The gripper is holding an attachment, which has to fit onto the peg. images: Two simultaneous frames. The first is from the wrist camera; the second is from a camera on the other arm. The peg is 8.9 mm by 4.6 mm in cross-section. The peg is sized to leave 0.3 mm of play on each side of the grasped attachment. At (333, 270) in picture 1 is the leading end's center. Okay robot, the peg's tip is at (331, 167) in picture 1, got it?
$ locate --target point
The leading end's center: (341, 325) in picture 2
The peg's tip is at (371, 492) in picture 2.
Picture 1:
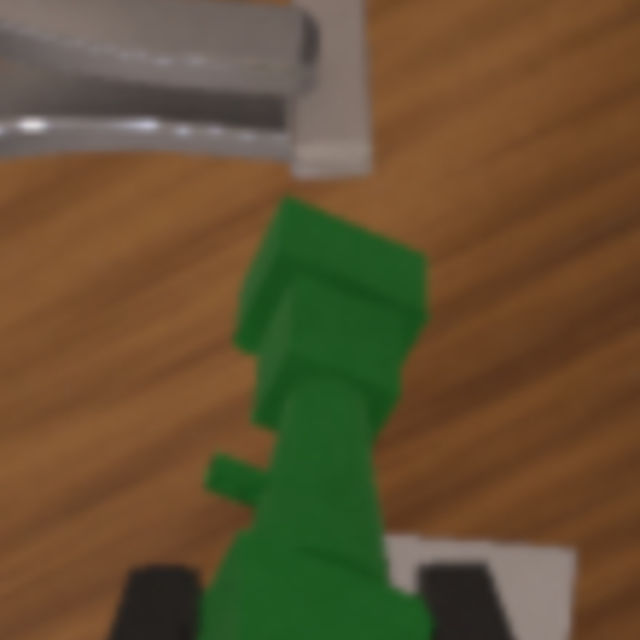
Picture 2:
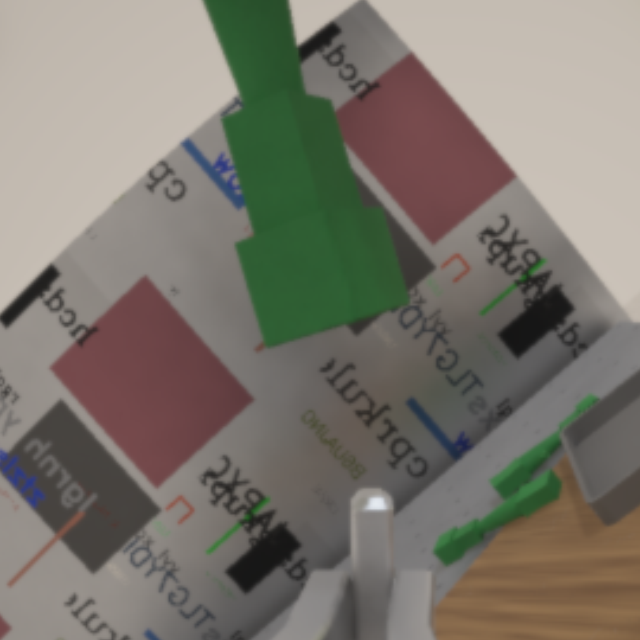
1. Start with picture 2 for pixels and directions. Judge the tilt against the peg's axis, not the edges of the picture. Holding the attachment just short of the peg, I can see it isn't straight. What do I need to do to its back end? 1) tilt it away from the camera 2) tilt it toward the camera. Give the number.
1

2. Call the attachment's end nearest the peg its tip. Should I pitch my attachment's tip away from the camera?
No.

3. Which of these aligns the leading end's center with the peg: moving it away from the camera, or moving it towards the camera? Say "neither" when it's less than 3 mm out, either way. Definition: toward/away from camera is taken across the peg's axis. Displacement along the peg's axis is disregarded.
neither

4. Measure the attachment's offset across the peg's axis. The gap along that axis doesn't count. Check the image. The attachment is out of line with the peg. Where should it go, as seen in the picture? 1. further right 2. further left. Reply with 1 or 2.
1

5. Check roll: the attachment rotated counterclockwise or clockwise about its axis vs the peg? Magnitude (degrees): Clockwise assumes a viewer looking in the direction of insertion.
Clockwise, 24.3°

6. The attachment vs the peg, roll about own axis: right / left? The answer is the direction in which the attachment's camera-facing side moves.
Left

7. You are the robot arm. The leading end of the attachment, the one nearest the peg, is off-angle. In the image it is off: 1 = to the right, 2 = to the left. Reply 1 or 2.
1
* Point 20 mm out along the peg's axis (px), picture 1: (335, 302)
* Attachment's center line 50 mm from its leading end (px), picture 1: (315, 578)
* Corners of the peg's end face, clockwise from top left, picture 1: (299, 158), (364, 157), (363, 176), (299, 177)
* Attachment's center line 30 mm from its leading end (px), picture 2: (267, 72)
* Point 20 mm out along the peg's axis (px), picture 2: (369, 313)
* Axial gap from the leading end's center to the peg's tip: 18.6 mm
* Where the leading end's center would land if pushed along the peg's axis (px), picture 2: (343, 493)
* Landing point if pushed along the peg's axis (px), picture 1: (330, 145)
